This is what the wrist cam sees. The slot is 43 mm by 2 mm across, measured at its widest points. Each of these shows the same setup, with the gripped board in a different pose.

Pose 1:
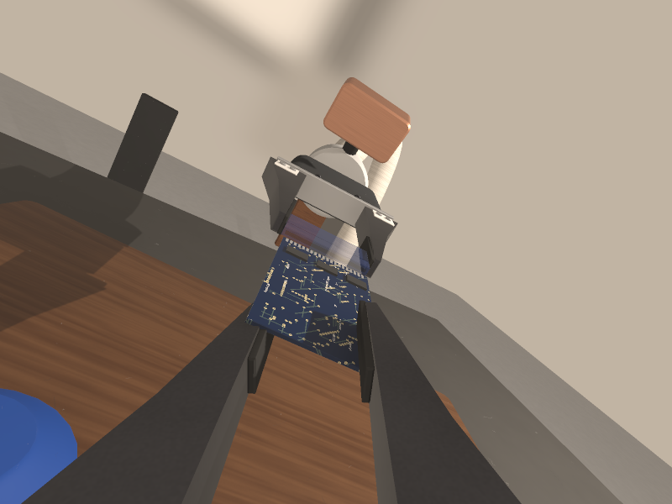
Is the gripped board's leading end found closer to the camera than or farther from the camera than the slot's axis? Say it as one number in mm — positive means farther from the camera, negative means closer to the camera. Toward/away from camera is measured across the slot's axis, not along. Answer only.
0
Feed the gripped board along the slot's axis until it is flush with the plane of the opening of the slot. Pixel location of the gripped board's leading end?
[326, 251]

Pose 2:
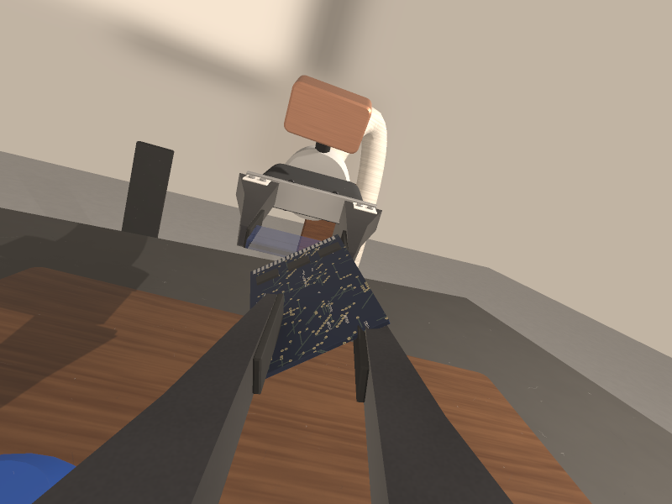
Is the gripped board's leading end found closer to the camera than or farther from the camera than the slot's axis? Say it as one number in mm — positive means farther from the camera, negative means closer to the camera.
-2
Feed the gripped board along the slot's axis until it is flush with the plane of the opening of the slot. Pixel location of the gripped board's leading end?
[295, 251]

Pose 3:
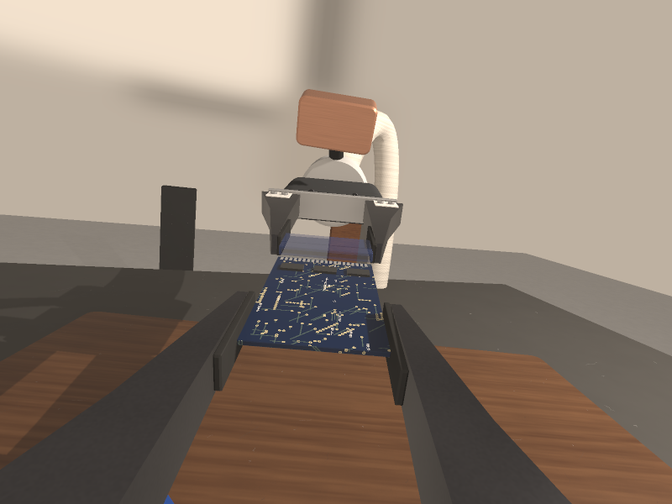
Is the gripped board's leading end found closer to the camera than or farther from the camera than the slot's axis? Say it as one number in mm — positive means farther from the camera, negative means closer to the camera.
0
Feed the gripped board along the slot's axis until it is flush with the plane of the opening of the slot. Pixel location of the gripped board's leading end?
[325, 254]

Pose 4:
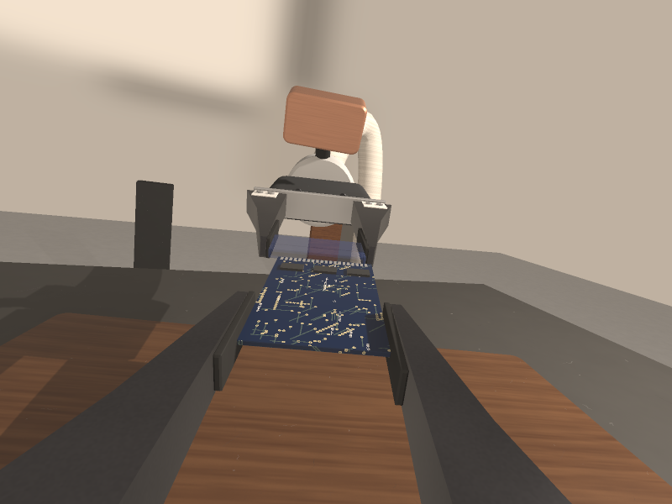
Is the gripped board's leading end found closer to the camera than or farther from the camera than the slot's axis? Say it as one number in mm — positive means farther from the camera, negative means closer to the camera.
0
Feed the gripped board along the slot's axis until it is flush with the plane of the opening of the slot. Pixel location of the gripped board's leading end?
[324, 258]

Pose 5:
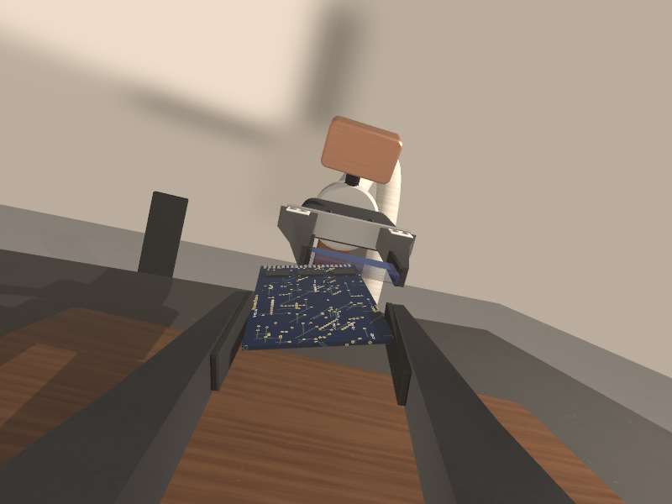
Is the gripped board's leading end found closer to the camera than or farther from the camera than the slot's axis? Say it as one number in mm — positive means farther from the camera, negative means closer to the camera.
-5
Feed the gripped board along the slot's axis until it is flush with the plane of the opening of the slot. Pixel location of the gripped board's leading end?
[309, 260]

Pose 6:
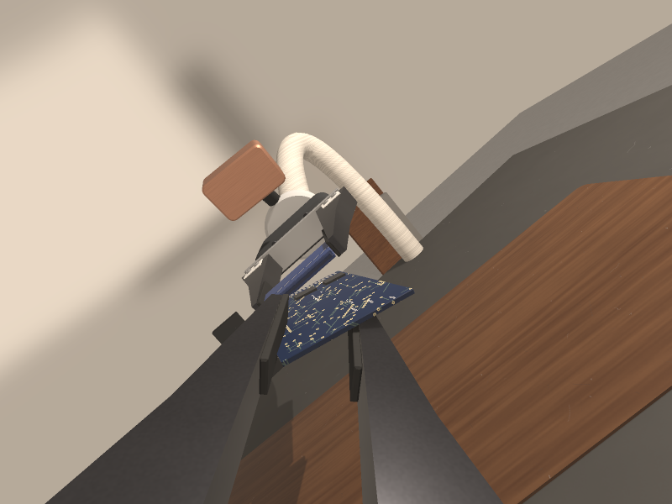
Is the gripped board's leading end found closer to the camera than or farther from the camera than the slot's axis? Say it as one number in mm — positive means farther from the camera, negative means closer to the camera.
0
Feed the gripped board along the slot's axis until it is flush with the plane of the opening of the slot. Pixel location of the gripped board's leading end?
[298, 283]
